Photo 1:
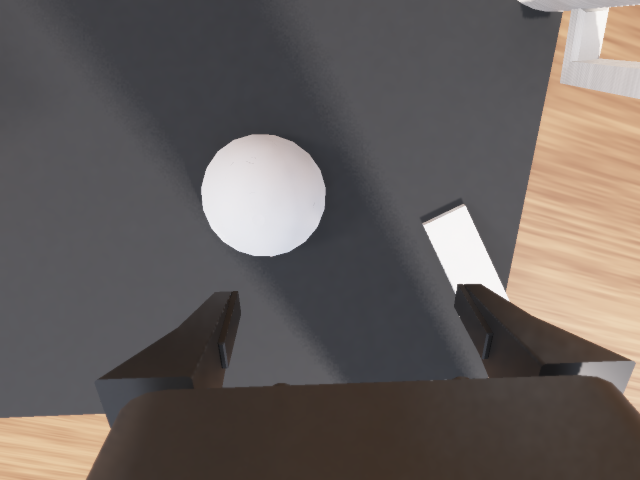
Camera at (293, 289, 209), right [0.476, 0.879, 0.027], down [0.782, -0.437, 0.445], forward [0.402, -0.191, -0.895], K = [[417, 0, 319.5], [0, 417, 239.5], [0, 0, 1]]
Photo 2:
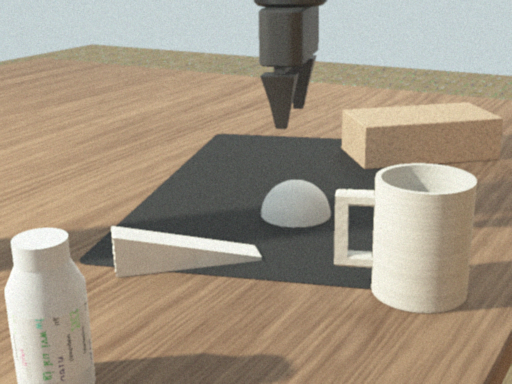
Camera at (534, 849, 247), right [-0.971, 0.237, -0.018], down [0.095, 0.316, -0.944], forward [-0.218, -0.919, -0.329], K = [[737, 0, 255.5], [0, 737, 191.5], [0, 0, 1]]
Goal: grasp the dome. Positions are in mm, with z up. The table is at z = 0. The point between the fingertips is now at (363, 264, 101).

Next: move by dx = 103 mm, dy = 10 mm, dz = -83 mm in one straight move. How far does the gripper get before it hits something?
About 125 mm

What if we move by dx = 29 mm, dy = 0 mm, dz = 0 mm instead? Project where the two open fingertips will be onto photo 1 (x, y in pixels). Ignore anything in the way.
(286, 363) and (484, 356)
